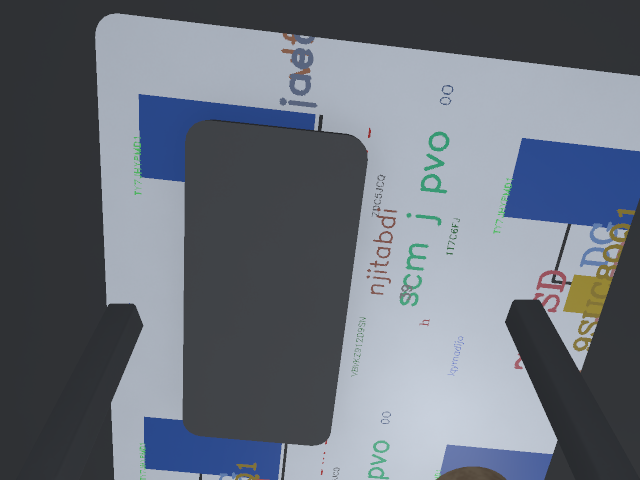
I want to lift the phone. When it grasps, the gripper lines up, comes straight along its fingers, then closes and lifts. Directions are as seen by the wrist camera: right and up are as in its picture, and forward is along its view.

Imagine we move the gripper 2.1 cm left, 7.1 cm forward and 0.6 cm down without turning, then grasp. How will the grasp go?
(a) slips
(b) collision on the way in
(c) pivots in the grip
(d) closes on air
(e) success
e

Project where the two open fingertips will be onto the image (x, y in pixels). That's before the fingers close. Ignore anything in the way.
[159, 300] and [389, 298]

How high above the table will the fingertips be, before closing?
0.6 cm
